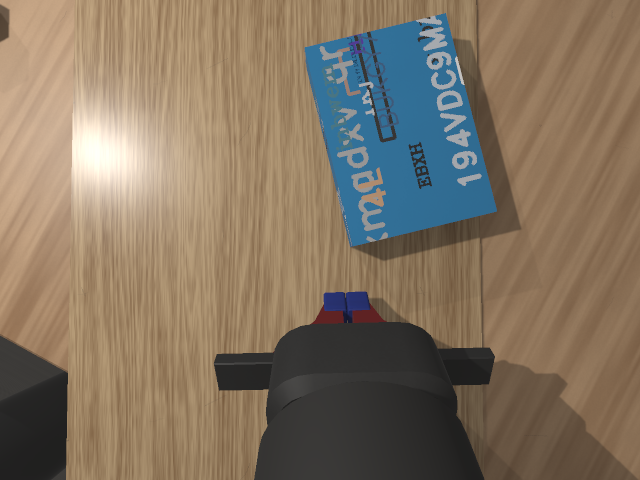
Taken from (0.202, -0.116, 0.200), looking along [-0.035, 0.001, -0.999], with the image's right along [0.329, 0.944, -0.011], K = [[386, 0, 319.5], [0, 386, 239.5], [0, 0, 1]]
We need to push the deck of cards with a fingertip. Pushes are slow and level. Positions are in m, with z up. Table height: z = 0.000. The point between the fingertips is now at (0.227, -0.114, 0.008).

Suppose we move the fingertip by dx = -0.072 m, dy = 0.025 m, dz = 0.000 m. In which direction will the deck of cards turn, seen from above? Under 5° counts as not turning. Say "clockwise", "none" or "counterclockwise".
clockwise
